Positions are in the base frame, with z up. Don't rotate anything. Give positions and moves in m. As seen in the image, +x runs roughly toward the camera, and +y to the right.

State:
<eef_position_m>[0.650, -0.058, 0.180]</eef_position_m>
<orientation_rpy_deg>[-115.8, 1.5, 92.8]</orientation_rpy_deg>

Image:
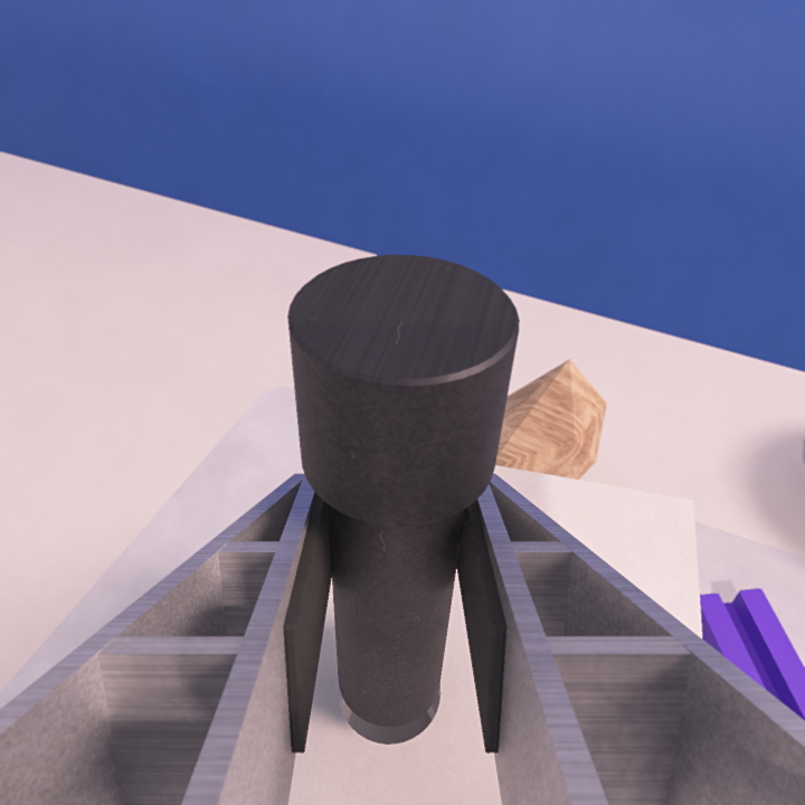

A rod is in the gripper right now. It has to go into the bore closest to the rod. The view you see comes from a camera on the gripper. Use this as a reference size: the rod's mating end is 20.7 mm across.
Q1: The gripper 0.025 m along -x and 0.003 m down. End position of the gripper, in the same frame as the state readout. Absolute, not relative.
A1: [0.625, -0.058, 0.177]
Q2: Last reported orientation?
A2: [-115.8, 1.5, 92.8]
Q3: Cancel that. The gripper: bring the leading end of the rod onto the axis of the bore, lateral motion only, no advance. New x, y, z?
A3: [0.651, -0.058, 0.180]
